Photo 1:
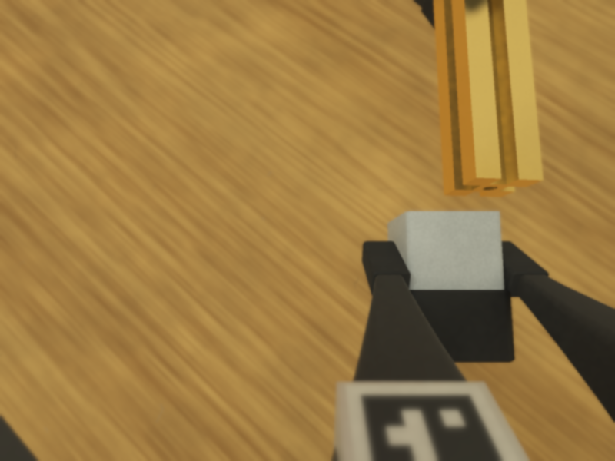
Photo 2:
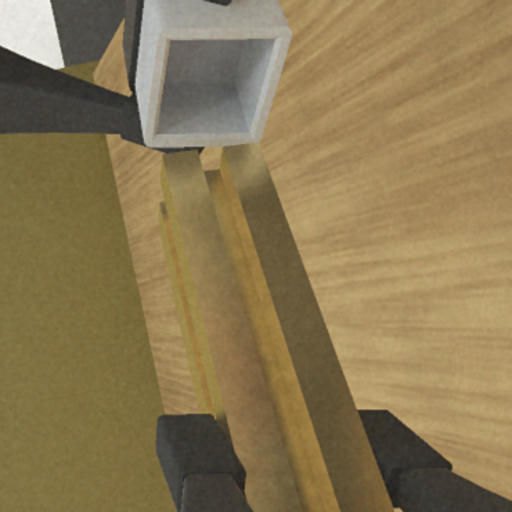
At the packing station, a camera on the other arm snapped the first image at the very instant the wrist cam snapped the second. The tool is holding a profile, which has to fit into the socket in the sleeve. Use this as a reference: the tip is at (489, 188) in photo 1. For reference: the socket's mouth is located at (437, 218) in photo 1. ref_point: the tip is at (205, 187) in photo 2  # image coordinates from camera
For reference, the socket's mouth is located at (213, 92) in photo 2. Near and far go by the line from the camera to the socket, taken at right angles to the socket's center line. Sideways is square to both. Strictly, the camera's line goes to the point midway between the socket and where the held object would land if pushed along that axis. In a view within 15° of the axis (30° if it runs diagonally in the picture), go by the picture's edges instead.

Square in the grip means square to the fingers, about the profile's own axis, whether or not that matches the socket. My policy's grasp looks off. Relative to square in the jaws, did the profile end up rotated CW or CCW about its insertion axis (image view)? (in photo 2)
CCW
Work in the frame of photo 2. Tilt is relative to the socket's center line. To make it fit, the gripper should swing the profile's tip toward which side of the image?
Right
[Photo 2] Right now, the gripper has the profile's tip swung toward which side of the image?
Left
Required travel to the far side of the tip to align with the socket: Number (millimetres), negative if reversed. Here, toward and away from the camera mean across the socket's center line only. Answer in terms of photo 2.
-15.2
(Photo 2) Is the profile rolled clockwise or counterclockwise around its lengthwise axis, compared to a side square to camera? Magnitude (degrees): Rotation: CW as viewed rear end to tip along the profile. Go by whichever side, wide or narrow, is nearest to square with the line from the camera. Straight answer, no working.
Clockwise, 18°
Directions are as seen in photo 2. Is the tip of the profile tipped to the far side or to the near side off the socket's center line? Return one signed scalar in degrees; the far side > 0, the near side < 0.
-1
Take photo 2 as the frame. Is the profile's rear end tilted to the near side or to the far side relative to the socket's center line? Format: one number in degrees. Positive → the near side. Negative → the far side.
-1
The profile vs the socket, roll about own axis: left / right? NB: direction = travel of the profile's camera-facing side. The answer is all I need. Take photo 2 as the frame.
Left
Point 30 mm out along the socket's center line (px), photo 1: (434, 123)
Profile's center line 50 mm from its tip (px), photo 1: (479, 41)
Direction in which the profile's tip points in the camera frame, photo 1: [-0.01, 0.99, -0.16]
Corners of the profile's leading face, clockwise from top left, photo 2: (161, 154), (258, 142), (244, 216), (158, 227)
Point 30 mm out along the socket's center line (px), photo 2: (238, 188)
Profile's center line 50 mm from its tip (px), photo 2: (258, 372)
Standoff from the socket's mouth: 9.3 mm
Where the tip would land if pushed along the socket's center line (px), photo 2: (199, 159)
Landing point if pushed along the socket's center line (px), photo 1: (491, 218)
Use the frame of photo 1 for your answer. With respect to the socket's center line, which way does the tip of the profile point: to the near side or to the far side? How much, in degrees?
Near side, 2°
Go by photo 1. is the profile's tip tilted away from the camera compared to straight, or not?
no
